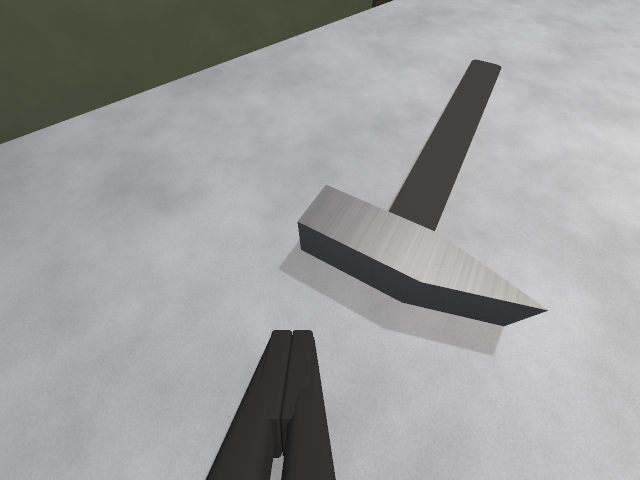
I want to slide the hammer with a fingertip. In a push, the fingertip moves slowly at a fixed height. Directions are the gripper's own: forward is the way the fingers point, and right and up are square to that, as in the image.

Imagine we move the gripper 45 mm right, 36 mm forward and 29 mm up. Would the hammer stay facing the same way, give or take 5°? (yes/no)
yes

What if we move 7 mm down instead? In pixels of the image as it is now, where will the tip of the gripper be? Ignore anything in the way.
(294, 359)

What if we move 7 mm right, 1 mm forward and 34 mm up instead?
(310, 267)
